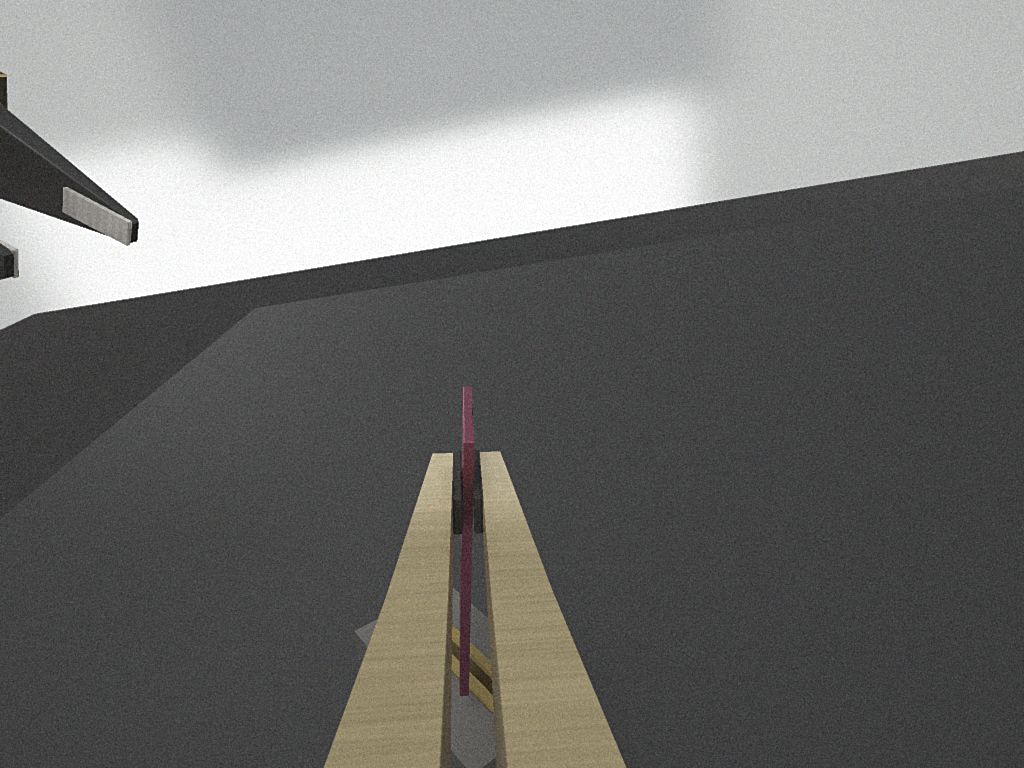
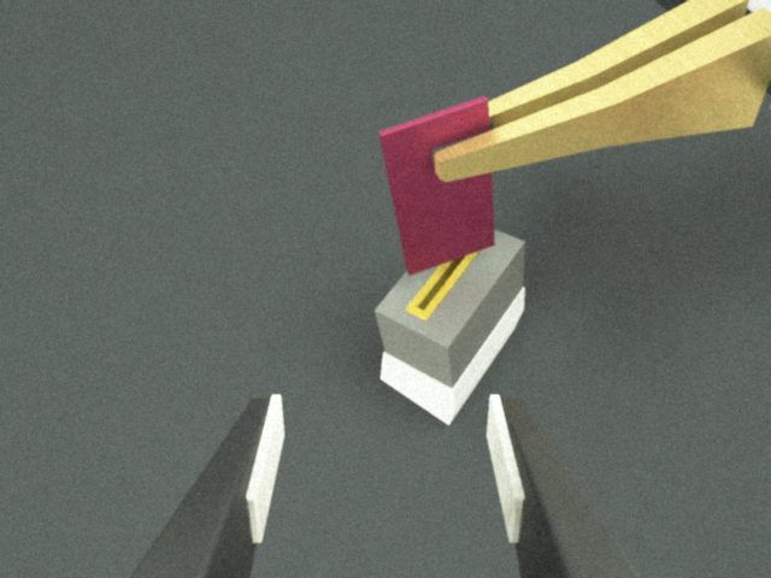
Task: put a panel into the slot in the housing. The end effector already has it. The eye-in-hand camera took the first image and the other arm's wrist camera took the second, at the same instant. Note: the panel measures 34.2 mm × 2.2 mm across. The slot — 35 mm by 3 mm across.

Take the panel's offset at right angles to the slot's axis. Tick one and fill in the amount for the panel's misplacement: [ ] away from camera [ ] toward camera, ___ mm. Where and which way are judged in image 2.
Away from camera, 2.5 mm
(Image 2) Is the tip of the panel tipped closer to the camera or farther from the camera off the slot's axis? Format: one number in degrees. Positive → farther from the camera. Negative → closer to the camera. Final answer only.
-2
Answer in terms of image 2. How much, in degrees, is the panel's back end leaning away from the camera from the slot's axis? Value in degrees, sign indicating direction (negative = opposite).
2
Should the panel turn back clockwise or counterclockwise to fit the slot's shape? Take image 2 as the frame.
counterclockwise
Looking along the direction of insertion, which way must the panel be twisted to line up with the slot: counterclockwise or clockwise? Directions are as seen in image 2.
counterclockwise
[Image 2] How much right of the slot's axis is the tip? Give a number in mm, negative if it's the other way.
2.6
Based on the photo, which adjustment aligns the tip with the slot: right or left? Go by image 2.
Left
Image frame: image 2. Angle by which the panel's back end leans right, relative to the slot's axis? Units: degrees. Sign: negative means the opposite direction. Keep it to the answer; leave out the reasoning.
-1
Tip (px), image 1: (463, 641)
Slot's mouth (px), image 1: (458, 651)
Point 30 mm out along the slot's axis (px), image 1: (454, 557)
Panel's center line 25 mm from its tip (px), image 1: (465, 560)
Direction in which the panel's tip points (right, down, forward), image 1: [-0.04, 0.95, 0.30]
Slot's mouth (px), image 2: (445, 274)
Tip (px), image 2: (451, 258)
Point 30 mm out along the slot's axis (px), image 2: (440, 221)
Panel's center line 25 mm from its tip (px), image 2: (445, 211)
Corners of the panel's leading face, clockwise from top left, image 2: (407, 272), (492, 241), (494, 245), (409, 276)
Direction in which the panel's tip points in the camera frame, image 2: [0.16, 0.62, 0.77]
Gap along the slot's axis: 6.0 mm
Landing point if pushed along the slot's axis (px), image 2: (452, 268)
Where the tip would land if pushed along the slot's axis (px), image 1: (464, 660)
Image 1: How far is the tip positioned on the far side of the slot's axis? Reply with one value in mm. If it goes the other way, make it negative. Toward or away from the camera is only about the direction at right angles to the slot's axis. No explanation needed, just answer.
-3.2
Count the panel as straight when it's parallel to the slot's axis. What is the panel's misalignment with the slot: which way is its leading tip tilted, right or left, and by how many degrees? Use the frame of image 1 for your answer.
Left, 2 degrees
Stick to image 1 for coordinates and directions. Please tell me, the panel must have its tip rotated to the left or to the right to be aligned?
To the right.
